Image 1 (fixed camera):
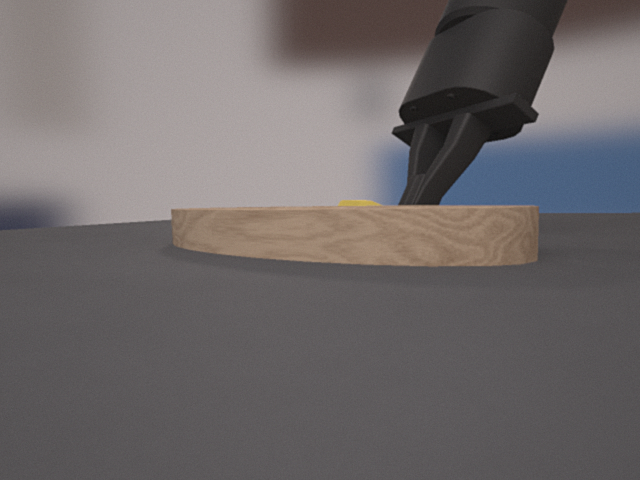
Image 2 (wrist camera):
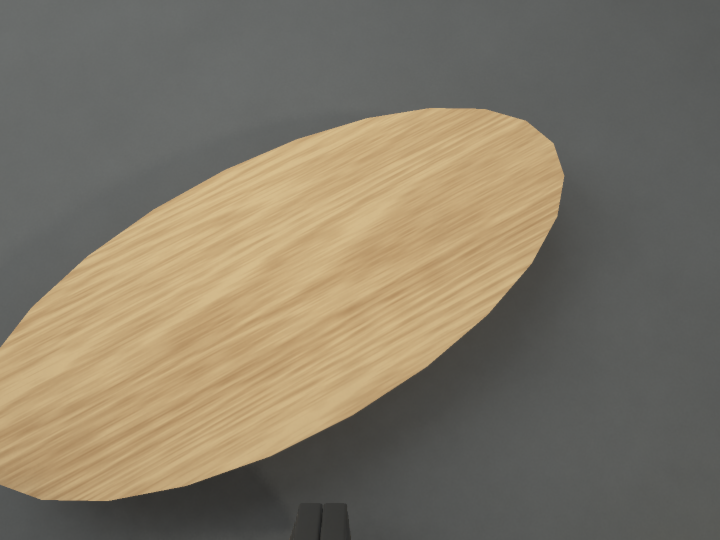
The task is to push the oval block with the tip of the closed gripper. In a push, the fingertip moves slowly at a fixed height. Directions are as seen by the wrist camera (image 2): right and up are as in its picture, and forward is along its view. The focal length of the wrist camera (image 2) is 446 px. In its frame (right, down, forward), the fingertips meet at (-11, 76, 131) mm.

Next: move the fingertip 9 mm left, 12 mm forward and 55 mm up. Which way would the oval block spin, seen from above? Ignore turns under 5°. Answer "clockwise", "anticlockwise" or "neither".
neither
